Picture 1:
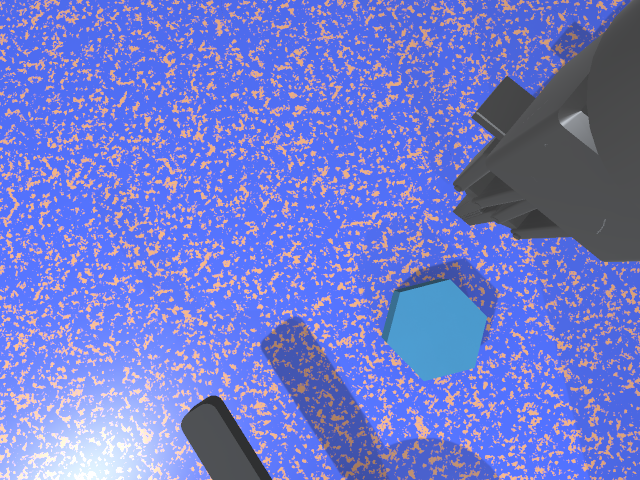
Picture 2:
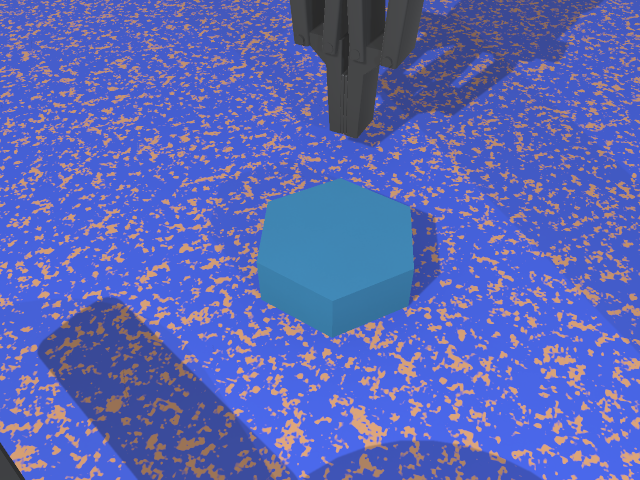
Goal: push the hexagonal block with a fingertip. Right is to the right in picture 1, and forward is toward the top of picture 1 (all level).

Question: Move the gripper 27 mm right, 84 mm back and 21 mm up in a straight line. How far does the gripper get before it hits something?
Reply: All the way
